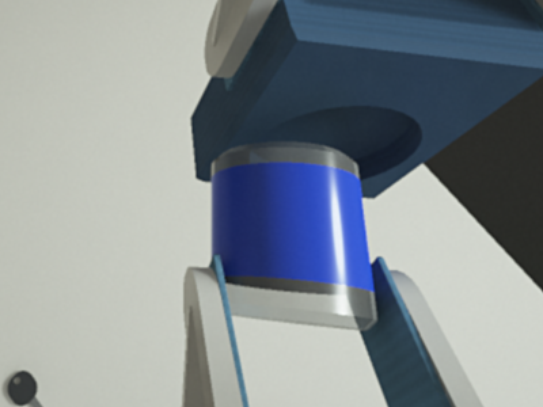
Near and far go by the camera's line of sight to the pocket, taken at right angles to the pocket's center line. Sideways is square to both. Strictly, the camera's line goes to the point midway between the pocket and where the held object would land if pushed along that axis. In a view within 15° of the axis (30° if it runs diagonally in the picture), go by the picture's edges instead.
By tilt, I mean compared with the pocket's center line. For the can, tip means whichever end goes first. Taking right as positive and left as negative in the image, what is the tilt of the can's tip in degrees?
9°
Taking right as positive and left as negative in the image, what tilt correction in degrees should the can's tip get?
-9°
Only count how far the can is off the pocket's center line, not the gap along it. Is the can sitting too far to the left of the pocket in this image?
Yes
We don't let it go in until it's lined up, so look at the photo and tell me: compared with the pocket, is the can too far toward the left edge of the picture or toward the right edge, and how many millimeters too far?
Toward the left edge, 12.3 mm
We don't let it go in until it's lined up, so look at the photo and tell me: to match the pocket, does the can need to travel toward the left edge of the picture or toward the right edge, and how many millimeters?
Toward the right edge, 12.3 mm
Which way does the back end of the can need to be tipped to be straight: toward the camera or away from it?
The back end needs to be tipped toward the camera.
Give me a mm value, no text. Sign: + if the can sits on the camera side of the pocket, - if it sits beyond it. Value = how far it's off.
11.9
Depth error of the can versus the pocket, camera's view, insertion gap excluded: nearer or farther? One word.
nearer
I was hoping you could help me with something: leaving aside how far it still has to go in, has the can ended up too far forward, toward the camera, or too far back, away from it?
forward
